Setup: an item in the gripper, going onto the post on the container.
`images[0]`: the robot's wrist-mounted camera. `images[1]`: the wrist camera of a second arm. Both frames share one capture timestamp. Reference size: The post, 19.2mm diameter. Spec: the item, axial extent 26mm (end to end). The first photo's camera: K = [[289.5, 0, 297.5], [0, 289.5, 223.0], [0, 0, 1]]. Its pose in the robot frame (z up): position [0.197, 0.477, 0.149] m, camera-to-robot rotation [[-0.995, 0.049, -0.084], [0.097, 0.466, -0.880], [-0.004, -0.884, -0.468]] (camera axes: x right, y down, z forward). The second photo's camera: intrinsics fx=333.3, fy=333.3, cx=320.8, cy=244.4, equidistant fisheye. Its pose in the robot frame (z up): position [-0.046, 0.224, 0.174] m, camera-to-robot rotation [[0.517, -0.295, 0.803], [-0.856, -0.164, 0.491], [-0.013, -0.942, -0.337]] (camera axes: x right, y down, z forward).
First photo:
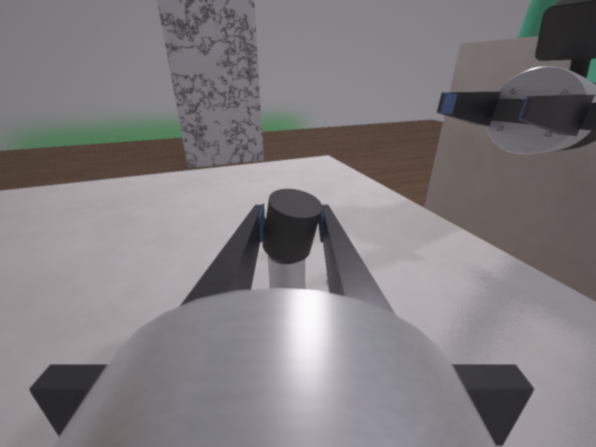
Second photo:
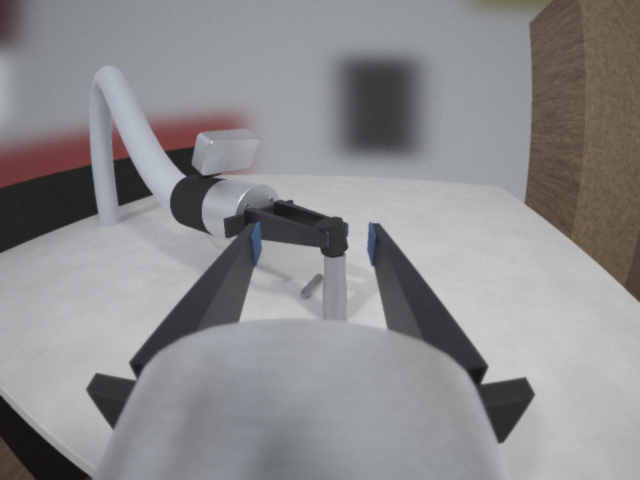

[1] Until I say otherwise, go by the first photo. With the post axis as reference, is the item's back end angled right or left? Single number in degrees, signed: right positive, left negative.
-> 11
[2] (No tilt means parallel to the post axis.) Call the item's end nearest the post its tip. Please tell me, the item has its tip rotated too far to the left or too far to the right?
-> Too far to the left.
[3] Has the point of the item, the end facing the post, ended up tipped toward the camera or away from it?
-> Away from it
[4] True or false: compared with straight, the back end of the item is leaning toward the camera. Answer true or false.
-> true
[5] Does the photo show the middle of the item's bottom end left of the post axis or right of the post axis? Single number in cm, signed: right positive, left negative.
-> 0.0
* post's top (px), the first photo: (286, 252)
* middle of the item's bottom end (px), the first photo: (286, 246)
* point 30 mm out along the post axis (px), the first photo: (285, 197)
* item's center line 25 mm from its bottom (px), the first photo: (295, 203)
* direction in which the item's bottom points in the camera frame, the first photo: [-0.19, 0.81, 0.56]
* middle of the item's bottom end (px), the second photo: (334, 249)
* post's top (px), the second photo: (334, 253)
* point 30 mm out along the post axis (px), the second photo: (334, 220)
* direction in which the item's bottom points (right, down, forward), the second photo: [0.22, 0.89, 0.41]
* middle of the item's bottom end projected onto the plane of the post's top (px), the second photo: (334, 253)
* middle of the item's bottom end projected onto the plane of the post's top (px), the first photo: (286, 252)
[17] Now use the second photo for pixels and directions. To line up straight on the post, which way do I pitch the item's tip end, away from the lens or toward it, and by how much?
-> Toward the lens, 5°
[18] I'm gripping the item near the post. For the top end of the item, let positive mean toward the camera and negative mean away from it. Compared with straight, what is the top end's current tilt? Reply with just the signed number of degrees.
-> 5
